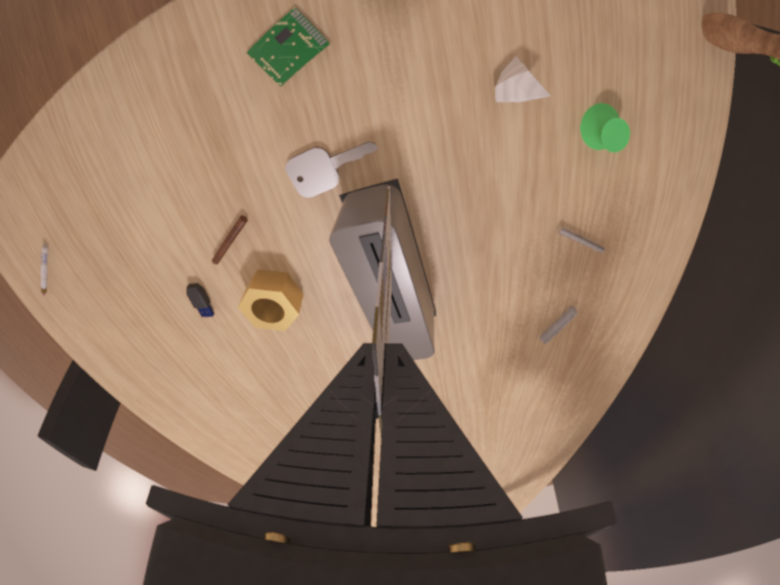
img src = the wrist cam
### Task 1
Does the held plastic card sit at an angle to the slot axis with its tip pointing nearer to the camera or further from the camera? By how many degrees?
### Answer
Further, 5 degrees

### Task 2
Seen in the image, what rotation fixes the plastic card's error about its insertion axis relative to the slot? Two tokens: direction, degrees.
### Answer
anticlockwise 15

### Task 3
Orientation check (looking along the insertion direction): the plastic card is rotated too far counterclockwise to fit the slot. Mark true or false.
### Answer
False

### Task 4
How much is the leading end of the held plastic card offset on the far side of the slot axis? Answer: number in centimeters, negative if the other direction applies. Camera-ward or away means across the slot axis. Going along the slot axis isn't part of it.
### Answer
-3.12

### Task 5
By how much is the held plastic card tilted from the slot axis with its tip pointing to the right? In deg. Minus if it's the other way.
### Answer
-2

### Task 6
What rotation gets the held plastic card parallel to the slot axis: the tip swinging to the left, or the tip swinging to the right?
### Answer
Right
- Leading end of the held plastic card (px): (389, 241)
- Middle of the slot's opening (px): (387, 284)
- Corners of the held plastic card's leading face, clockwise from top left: (387, 189), (389, 189), (391, 286), (389, 285)
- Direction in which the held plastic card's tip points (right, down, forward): [0.02, -0.64, 0.77]
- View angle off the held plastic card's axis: 31 degrees

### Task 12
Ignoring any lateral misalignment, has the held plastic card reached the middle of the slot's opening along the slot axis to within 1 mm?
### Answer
No
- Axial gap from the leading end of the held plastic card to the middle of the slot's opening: 0.53 cm
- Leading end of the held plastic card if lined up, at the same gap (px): (386, 291)
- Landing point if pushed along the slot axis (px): (390, 235)
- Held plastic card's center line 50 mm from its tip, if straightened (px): (378, 325)
